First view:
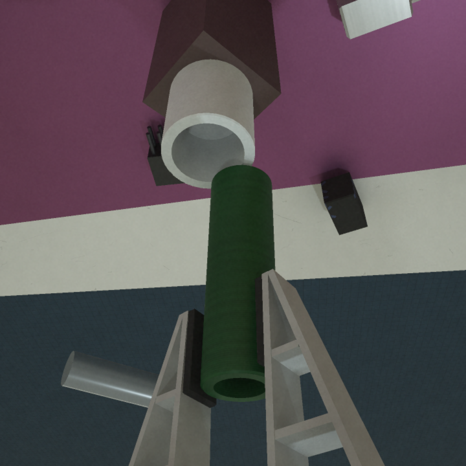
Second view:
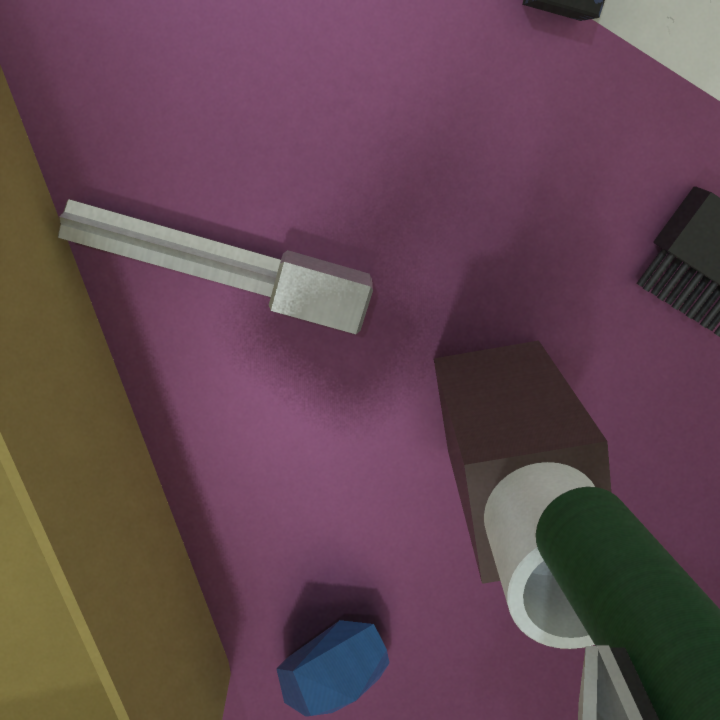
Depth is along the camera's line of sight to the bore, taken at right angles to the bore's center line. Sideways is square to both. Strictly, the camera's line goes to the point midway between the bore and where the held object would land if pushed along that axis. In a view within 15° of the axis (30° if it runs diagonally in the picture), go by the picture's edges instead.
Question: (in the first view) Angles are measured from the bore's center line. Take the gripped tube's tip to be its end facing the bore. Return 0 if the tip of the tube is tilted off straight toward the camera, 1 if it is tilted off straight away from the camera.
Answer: 0
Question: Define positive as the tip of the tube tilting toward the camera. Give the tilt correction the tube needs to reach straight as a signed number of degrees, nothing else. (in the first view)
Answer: -6
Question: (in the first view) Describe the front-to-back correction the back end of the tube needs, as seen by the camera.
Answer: Leaning toward the camera
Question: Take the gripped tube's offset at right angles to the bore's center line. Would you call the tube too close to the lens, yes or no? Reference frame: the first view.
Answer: No
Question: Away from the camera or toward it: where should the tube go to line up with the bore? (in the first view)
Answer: Toward it
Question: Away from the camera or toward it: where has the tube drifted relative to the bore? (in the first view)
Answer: Away from it
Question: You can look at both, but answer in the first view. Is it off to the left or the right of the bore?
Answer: right
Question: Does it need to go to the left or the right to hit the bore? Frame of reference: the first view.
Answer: left
